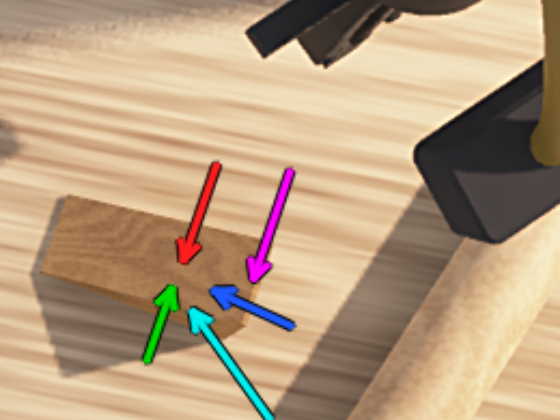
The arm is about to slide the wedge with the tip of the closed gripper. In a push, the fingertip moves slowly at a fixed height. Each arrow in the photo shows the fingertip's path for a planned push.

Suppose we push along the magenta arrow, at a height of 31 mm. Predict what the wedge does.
It slides, and turns clockwise by about 25° (seen from above).
